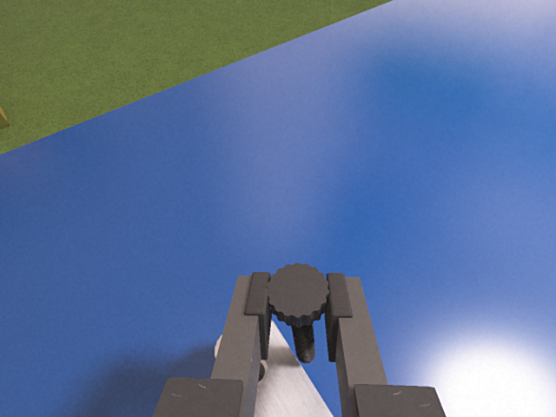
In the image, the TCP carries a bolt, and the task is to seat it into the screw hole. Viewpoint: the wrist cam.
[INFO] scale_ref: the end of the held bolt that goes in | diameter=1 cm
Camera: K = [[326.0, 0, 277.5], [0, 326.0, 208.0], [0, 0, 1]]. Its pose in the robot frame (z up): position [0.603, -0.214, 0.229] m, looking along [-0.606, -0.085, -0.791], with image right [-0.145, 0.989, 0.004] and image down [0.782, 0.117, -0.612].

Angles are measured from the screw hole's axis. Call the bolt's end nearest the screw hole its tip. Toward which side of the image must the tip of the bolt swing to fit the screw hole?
Left
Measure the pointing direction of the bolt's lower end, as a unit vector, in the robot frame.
[0.14, 0.14, -0.98]
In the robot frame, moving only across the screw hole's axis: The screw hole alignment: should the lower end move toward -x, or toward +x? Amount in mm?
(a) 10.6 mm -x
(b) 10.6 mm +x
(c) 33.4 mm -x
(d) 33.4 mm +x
b
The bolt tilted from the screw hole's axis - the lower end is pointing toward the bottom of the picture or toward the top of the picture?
down
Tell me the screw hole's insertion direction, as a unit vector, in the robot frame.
[0.00, 0.00, -1.00]
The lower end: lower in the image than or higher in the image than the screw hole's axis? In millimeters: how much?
6.9 mm higher
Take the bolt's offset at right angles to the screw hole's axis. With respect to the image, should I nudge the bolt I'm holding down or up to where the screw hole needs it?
down
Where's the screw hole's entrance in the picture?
[254, 370]
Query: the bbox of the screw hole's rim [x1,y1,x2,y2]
[244, 359, 264, 382]
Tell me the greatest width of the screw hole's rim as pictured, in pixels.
22
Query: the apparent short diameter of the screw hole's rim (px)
20
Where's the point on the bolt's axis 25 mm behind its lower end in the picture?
[302, 330]
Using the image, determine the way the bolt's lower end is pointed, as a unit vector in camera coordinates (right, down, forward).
[0.11, 0.72, 0.68]
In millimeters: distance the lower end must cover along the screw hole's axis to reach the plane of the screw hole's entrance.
Unclear from nearly end-on: probably 0 to 14 mm. A look from the side would settle it.
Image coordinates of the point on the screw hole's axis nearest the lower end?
[254, 368]
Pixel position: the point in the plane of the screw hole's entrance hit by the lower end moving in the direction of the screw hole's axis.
[305, 356]
